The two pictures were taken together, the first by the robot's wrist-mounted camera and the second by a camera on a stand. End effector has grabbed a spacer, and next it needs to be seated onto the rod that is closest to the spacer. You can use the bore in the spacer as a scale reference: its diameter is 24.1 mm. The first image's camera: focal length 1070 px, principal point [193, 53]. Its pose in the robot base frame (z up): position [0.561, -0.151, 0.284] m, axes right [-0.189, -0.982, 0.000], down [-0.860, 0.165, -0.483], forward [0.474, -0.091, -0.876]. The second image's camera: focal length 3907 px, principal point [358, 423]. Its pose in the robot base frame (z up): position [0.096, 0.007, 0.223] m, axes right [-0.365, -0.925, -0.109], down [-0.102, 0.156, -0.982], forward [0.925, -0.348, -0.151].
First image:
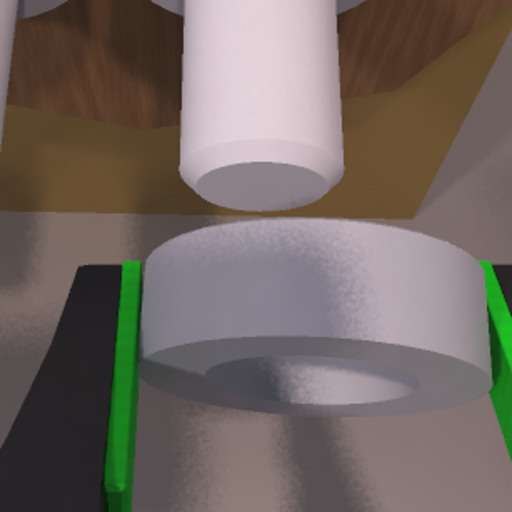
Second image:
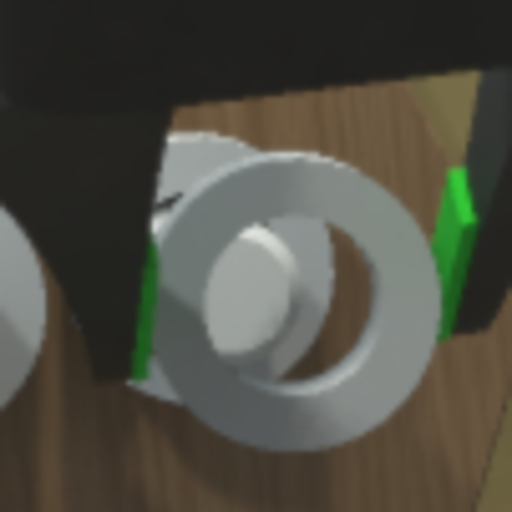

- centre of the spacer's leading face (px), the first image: [312, 276]
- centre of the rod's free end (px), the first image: [261, 187]
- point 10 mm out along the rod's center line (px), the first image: [262, 266]
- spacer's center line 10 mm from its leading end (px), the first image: [311, 361]
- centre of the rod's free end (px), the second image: [232, 294]
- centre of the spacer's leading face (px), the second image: [284, 296]
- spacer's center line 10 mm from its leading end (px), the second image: [292, 304]
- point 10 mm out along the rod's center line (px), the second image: [241, 302]
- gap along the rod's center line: 11.1 mm
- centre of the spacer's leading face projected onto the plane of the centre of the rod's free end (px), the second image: [273, 288]
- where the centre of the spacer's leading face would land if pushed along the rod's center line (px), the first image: [309, 188]
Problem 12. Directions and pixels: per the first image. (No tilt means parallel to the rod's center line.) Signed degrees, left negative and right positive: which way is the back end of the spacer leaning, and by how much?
-2°
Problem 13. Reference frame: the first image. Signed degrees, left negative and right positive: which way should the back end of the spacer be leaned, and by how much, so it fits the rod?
+2°
